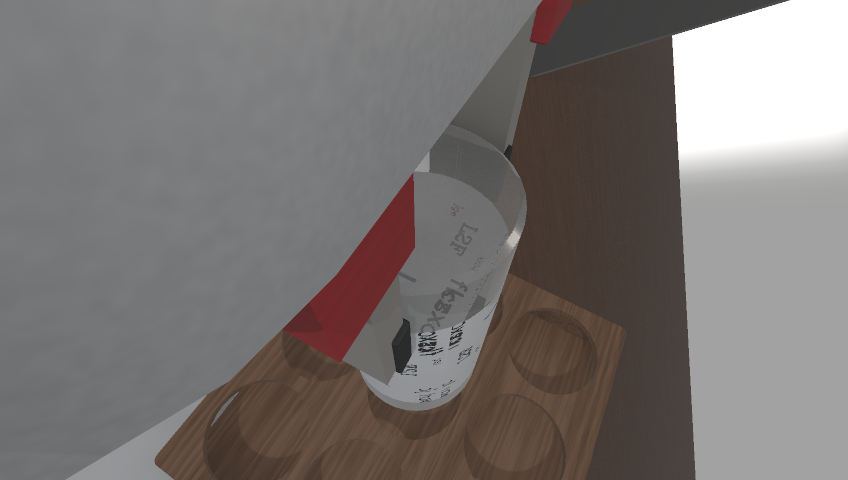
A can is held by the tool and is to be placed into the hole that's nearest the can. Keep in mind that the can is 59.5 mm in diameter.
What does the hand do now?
It's lined up and straight, so guide it straight in.
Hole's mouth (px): (414, 387)
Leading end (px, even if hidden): (416, 348)
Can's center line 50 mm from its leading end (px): (415, 305)
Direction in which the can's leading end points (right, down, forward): [-0.01, 0.57, 0.82]
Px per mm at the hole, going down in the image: 1.5

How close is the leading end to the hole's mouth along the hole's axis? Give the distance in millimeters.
Can't tell exactly from nearly end-on: about 61 to 91 mm. A look from the side would settle it.
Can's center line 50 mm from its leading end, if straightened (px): (419, 307)
